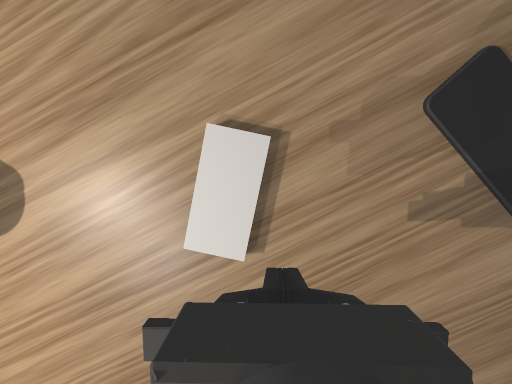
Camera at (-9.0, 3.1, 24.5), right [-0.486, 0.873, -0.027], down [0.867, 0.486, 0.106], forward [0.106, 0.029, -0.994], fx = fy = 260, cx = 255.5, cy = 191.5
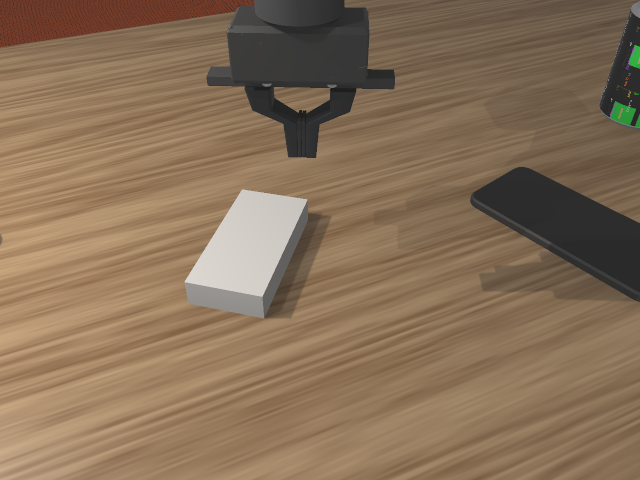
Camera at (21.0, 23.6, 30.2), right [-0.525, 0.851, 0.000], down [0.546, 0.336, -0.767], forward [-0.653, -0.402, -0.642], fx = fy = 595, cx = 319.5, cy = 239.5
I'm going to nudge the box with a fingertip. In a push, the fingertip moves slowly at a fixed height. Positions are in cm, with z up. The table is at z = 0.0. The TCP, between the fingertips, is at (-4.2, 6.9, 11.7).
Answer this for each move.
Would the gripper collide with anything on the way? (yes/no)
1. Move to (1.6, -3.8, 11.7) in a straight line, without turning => no
